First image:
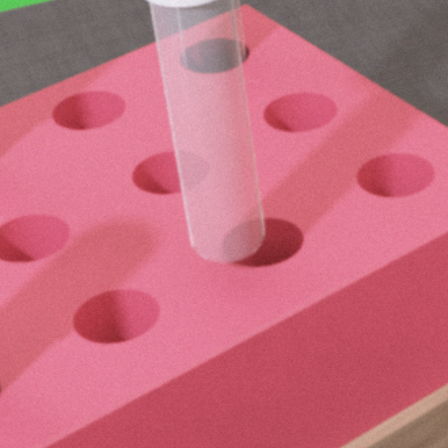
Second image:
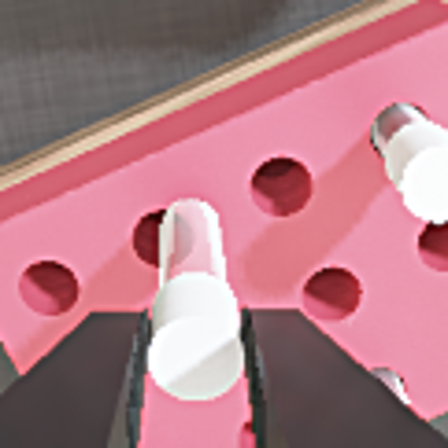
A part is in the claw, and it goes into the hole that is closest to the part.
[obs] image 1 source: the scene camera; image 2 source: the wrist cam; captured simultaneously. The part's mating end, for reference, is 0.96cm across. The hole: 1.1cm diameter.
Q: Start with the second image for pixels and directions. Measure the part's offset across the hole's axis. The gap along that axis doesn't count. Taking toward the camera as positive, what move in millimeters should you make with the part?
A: -4.5 mm

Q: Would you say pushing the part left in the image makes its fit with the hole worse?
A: No

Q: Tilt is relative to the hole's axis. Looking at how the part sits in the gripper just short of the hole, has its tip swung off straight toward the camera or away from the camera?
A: Its tip has swung 2° away from the camera.

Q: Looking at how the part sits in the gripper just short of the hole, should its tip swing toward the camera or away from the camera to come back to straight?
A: Its tip should swing 2° toward the camera.
